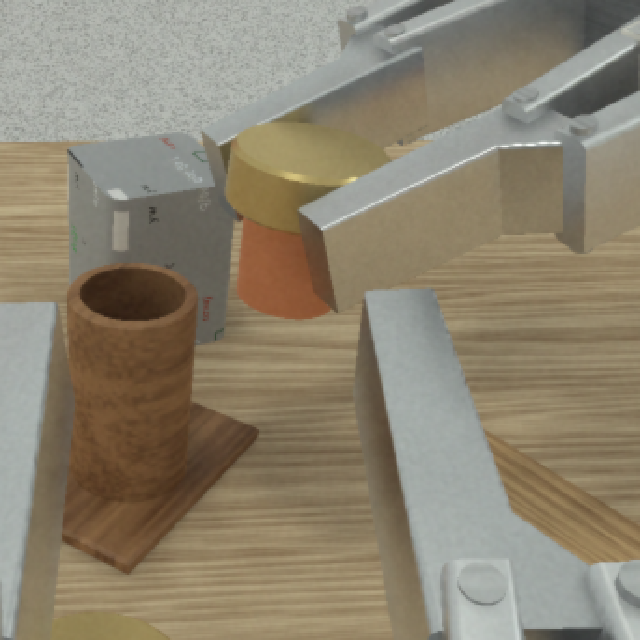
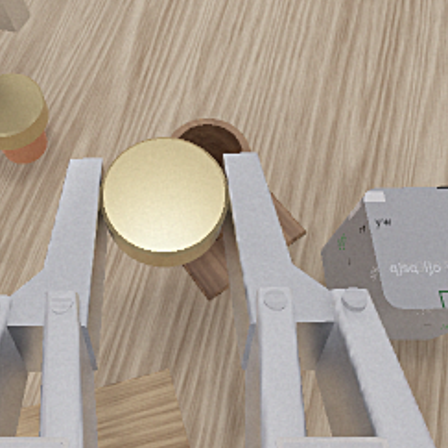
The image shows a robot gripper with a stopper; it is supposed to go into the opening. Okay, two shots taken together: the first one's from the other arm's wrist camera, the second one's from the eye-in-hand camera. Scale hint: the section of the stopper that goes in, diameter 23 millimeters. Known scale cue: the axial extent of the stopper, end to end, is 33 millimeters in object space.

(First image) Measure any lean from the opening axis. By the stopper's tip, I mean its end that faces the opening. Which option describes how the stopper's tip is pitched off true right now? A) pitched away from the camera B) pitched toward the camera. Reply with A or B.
B
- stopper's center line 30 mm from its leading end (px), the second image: [163, 197]
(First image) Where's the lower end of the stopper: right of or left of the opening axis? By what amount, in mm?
right, 32.9 mm
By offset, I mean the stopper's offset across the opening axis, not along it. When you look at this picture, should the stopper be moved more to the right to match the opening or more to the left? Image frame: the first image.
left
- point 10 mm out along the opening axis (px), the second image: [209, 137]
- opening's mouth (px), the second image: [207, 153]
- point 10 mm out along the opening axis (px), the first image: [133, 252]
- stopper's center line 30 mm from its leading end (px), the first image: [310, 162]
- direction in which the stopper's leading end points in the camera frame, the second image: [0.07, 0.37, 0.93]
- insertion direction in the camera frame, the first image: [-0.03, 0.82, 0.57]
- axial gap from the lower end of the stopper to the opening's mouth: 2.2 mm
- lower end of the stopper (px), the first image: [285, 294]
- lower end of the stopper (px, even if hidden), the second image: [164, 233]
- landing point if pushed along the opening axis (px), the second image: [164, 235]
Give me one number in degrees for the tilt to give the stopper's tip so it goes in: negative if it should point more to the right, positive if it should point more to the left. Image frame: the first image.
-3.3°
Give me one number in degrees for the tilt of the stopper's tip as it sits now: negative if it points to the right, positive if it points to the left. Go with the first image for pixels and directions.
+3.3°
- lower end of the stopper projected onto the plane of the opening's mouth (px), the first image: [284, 303]
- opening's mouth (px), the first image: [132, 293]
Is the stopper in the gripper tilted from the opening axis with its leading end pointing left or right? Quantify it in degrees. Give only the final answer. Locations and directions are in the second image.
left, 0.6°
